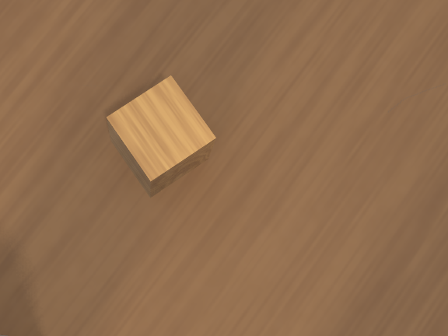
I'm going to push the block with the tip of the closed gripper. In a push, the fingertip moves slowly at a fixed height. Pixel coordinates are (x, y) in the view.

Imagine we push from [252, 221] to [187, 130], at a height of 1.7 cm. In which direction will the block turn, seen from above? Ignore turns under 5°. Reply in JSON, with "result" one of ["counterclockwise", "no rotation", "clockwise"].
{"result": "counterclockwise"}
